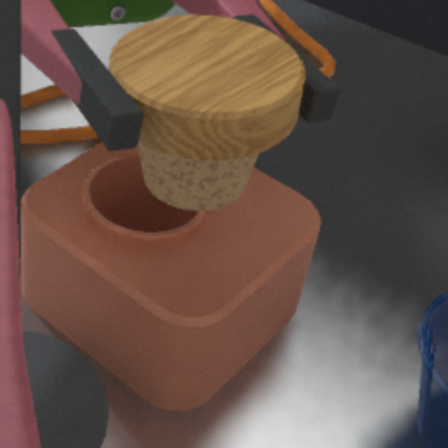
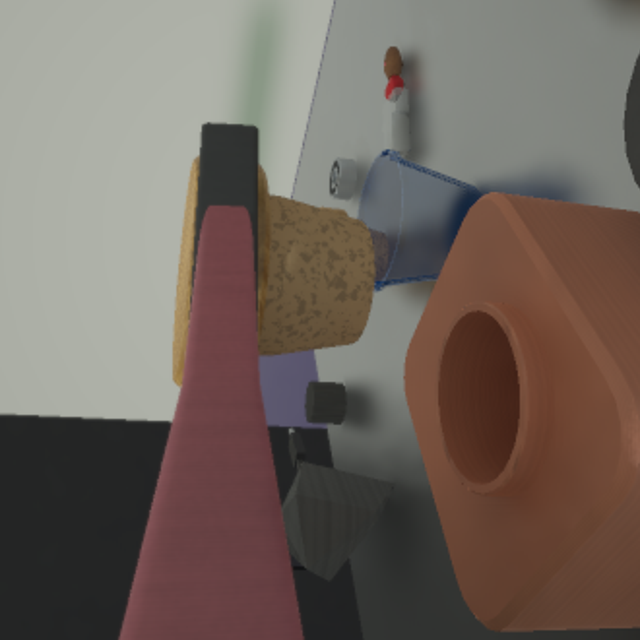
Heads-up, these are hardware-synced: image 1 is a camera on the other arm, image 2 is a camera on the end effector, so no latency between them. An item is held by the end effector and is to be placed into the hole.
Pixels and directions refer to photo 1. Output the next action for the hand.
Tilt the item's tail end 2° right, pivoting on its leading end. Move the item 12 mm left and 18 mm farther from the camera. Then push it straight in.
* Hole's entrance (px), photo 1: [145, 192]
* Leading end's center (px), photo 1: [194, 177]
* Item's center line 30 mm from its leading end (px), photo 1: [205, 69]
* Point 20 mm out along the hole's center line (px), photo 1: [152, 133]
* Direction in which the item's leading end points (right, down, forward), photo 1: [-0.01, 0.80, 0.60]
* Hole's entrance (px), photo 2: [473, 394]
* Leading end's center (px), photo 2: [352, 281]
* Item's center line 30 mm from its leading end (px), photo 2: [196, 269]
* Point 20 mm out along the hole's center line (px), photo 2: [370, 388]
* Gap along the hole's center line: 22 mm
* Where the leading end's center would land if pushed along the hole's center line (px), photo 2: [457, 291]
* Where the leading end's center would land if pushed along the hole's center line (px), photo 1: [184, 243]
